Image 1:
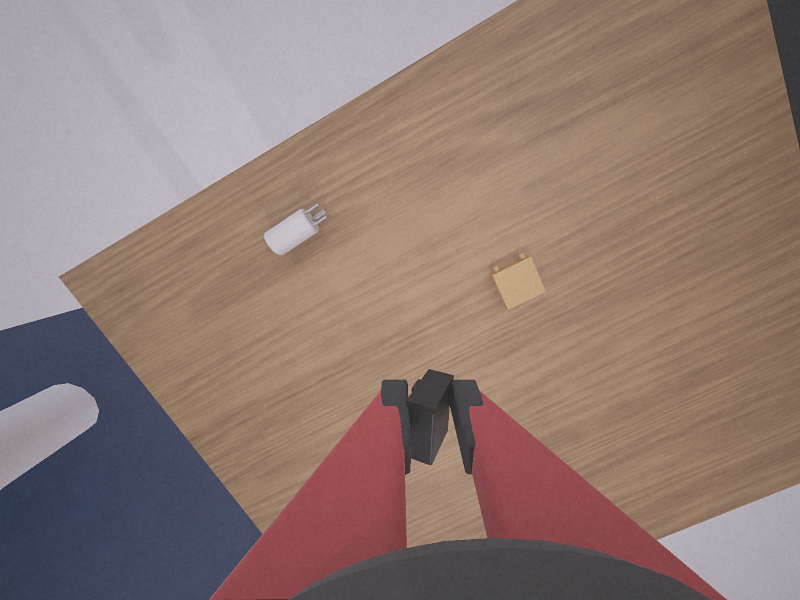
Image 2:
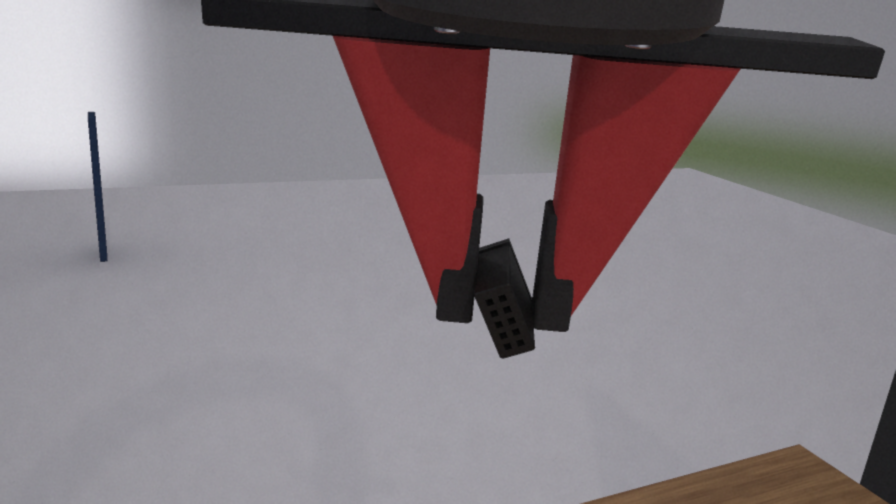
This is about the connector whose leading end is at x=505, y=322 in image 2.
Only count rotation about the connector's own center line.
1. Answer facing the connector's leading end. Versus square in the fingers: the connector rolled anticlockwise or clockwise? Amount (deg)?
Anticlockwise, 25°

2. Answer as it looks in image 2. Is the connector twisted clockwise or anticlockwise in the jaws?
Anticlockwise

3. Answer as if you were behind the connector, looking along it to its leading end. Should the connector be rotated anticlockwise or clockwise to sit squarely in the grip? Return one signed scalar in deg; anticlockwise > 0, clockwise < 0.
25

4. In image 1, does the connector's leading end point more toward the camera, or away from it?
Away
